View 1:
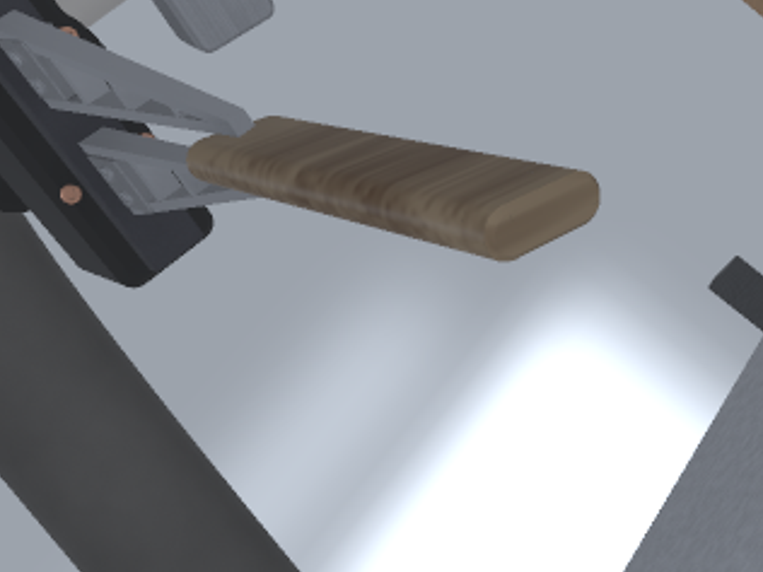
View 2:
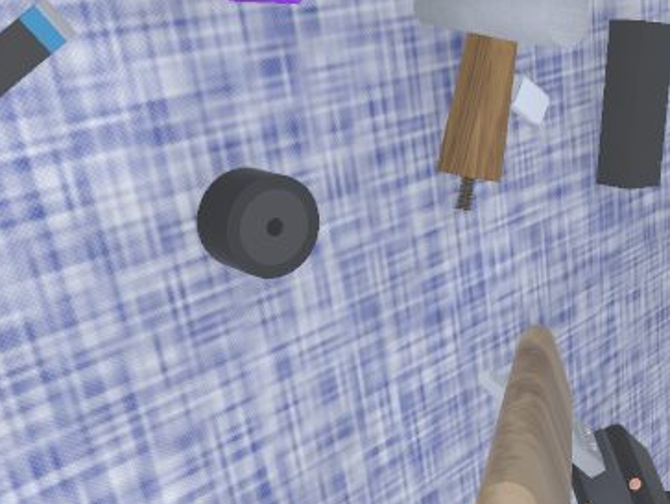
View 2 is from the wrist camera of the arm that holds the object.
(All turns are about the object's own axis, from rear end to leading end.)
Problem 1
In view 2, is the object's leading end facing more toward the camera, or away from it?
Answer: away

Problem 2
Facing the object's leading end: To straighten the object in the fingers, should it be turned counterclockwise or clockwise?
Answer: counterclockwise
